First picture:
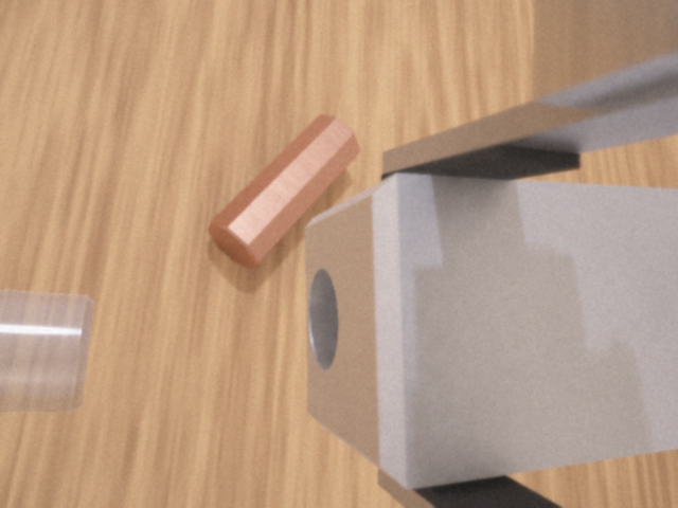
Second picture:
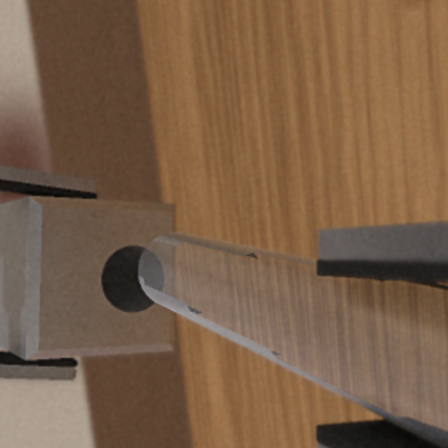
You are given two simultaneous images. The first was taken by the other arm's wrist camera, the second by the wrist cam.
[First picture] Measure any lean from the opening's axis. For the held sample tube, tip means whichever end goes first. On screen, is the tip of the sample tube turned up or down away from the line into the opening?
down
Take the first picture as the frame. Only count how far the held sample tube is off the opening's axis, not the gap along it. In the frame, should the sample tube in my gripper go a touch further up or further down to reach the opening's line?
up
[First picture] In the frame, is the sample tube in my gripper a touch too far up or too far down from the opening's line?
down
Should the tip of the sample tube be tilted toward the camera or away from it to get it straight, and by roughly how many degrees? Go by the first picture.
Toward the camera, 6°
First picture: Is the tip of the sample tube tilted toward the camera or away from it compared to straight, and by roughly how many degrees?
Away from the camera, 6°
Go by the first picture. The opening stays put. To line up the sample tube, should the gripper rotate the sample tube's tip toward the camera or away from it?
Rotate the tip 6° toward the camera.
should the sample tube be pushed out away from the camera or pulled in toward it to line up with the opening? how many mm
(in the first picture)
pushed out away from the camera, 5 mm
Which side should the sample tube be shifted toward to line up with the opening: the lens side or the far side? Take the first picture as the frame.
the far side
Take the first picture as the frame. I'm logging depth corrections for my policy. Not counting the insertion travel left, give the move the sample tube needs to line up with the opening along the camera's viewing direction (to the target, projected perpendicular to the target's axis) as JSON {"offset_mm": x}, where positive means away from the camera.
{"offset_mm": 5}
